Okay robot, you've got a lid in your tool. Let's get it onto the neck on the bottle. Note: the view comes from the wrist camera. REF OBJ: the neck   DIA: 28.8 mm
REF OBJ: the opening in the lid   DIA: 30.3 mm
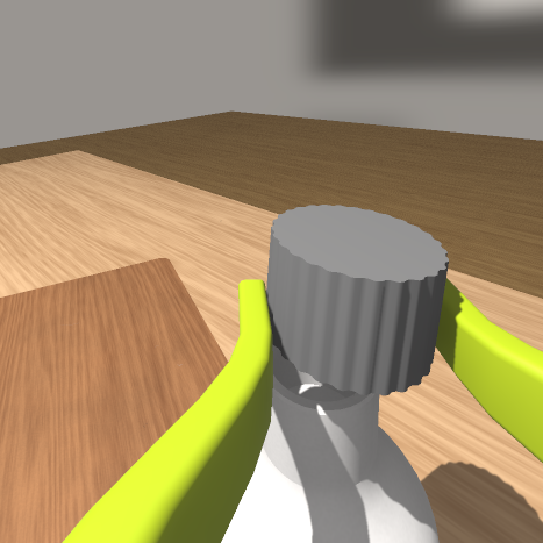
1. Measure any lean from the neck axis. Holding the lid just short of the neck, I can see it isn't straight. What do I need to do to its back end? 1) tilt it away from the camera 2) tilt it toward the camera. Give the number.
2
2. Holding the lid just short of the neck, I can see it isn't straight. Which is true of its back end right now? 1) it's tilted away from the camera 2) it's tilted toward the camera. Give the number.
1
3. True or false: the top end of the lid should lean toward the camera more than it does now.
True
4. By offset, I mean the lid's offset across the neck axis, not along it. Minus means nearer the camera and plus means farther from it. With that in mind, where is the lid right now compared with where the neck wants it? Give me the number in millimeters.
-4 mm
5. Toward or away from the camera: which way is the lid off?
Toward the camera
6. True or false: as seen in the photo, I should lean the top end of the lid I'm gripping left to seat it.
True
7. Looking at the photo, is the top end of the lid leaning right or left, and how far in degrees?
Right, 5°
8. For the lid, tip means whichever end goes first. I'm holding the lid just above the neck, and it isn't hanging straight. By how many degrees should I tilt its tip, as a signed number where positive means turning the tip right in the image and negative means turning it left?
5°
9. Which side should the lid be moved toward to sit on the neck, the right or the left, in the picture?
left
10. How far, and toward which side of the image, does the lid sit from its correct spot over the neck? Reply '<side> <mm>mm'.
right 6mm
